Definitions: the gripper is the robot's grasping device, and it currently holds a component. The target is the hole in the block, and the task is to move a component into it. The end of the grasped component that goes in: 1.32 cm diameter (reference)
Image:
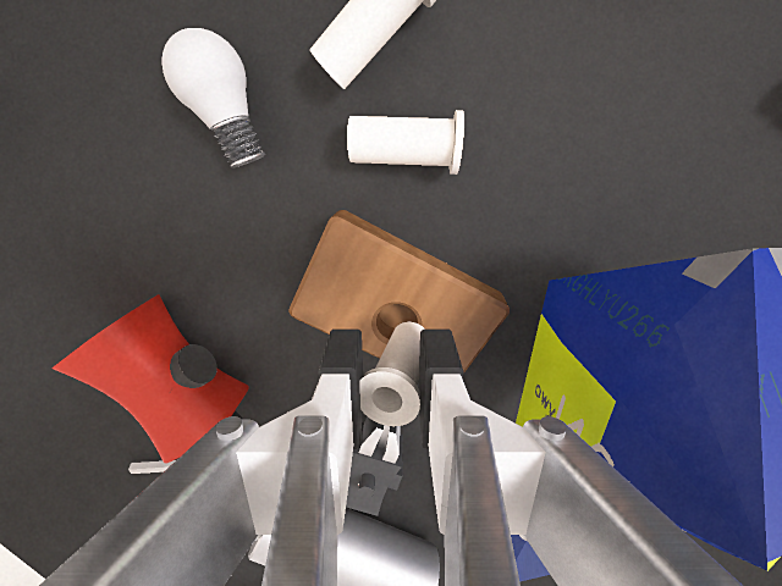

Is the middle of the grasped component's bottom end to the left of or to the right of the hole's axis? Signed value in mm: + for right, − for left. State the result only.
5.5
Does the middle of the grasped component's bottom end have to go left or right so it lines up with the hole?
Left
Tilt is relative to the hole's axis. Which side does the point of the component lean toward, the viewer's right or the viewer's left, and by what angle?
The viewer's right, 10.1°
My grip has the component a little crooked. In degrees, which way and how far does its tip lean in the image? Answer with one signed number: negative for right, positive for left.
-10.1°
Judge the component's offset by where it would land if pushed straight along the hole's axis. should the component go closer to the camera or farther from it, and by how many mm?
closer to the camera, 1.2 mm
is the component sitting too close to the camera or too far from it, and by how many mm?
too far from the camera, 1.2 mm
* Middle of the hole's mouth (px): (396, 324)
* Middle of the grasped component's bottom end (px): (411, 338)
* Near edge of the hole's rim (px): (397, 306)
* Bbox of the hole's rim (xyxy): [375, 306, 417, 342]
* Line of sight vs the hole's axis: 29.2 degrees
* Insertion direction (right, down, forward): [0.07, -0.41, 0.91]
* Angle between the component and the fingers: 14.2 degrees
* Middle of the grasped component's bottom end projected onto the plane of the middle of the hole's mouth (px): (411, 329)
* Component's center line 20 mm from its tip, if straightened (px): (409, 373)
